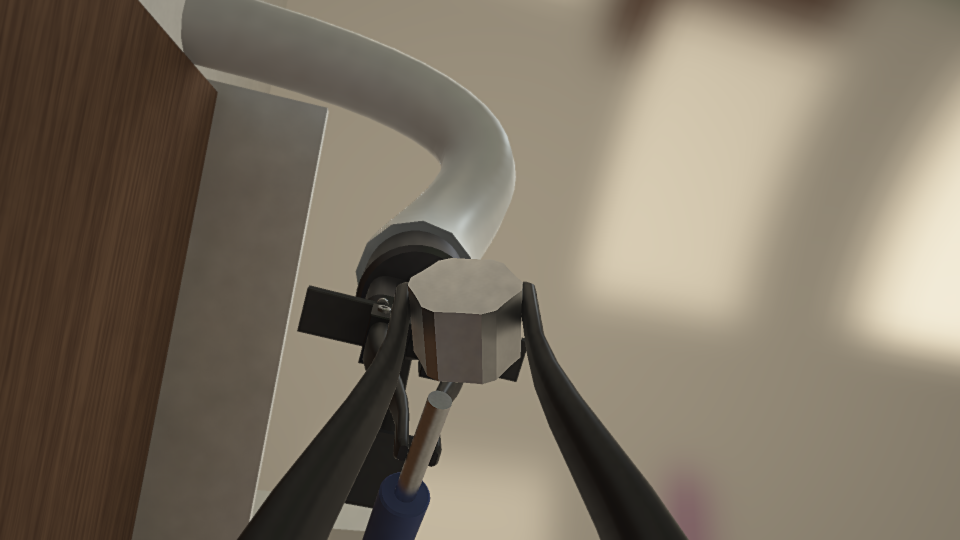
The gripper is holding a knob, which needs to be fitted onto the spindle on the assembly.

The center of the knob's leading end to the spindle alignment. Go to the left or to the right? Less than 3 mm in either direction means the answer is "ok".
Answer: ok

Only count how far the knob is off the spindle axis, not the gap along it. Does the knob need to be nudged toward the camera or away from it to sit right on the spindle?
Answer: Away from it

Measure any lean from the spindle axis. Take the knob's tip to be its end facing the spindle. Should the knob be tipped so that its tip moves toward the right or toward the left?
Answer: Its tip should move toward the left.

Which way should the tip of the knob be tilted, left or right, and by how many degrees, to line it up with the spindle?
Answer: Left, 18 degrees

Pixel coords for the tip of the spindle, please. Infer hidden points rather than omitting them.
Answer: (440, 399)

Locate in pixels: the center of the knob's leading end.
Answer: (467, 351)

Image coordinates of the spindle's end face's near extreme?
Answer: (436, 408)

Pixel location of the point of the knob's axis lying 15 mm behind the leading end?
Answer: (465, 289)

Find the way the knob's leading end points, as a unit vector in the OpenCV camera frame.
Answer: [0.01, 0.87, 0.49]

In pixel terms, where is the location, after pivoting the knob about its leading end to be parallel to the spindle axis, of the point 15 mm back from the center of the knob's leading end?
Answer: (489, 292)

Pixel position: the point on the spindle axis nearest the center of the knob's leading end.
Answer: (463, 338)

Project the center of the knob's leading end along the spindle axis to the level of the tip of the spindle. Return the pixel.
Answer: (443, 413)
